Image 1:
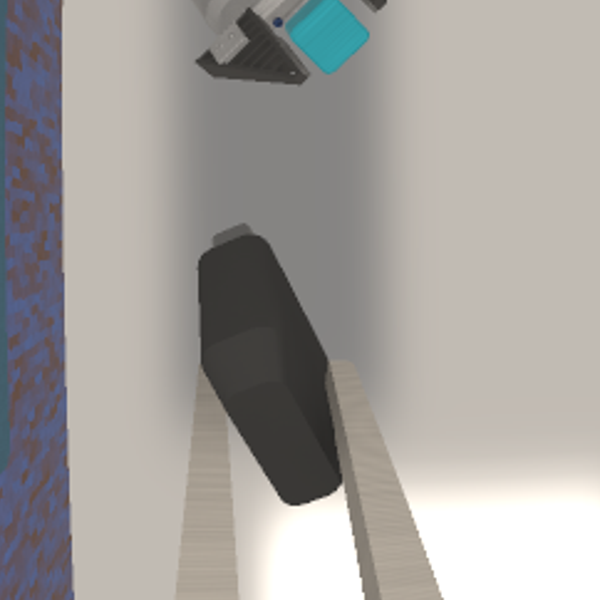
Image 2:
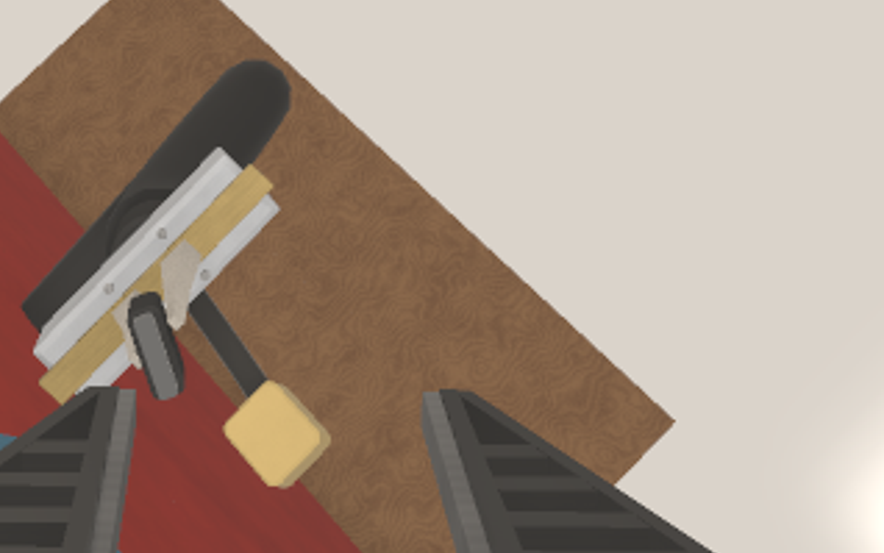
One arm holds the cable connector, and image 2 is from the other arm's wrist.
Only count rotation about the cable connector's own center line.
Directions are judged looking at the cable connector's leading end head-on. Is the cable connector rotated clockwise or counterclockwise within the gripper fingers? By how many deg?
clockwise, 27°
